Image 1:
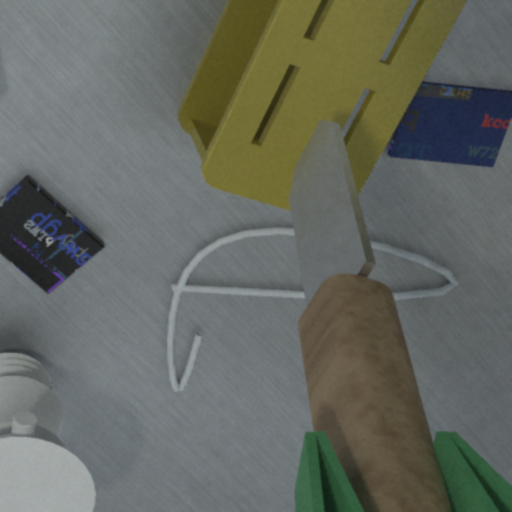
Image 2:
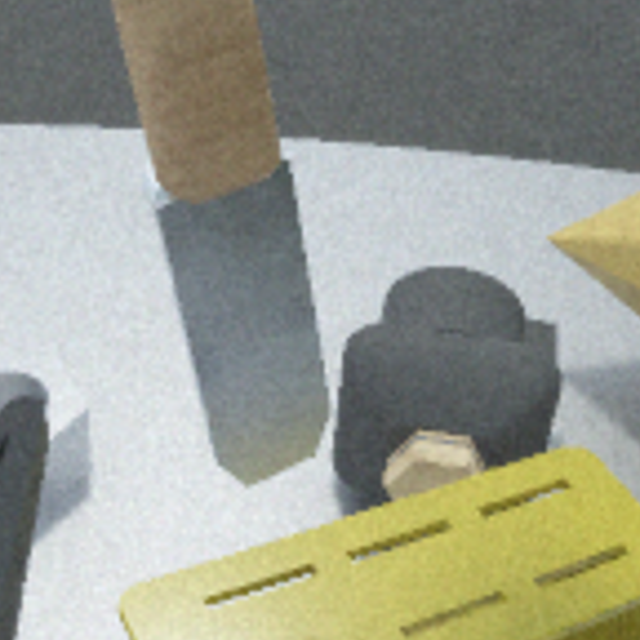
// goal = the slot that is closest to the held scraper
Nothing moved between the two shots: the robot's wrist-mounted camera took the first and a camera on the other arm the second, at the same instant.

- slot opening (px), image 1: (275, 105)
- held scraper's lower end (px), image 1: (309, 143)
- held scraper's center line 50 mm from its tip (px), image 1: (338, 281)
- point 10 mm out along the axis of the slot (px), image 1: (285, 122)
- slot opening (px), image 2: (261, 586)
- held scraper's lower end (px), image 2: (280, 471)
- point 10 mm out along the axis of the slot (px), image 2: (263, 550)
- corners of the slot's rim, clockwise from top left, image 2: (202, 598), (312, 563), (319, 573), (208, 610)
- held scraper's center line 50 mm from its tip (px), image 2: (229, 221)
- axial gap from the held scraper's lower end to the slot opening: 28.2 mm
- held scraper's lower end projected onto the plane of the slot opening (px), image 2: (272, 579)
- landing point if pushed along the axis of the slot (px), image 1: (276, 95)
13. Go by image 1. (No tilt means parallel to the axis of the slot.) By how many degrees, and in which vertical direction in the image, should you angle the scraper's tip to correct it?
6.9° down
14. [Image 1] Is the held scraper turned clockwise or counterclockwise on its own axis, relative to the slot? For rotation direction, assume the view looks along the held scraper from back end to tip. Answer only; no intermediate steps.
counterclockwise
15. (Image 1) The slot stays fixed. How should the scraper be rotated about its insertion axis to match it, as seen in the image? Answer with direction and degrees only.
clockwise 2.8 degrees
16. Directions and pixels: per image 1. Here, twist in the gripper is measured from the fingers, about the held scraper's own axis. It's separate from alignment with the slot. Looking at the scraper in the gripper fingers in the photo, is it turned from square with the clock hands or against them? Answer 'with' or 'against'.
with
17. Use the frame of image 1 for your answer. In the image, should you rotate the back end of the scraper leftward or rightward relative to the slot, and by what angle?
Rightward, 9.2°
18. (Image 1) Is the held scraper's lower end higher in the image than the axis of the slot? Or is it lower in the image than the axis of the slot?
higher
